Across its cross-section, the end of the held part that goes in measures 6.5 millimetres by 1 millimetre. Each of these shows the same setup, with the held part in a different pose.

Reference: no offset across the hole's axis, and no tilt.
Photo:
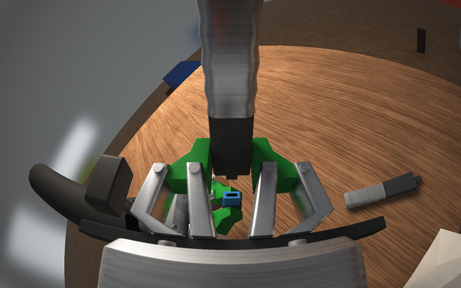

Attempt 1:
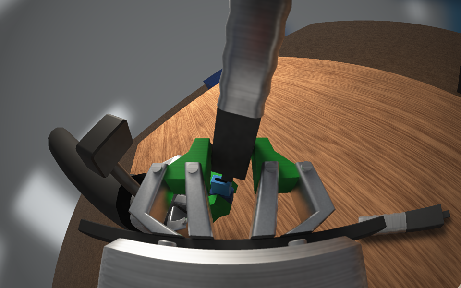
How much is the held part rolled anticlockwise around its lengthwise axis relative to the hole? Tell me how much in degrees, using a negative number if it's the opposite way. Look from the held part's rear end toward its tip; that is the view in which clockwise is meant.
1
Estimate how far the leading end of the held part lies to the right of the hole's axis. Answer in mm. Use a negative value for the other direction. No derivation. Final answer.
3.2
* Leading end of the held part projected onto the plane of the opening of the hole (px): (226, 181)

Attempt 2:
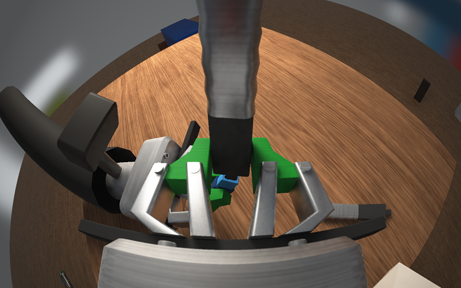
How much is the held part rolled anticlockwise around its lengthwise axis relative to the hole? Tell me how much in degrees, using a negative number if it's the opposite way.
0
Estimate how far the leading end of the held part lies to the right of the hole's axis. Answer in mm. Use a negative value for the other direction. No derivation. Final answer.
-1.6
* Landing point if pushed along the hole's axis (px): (228, 183)
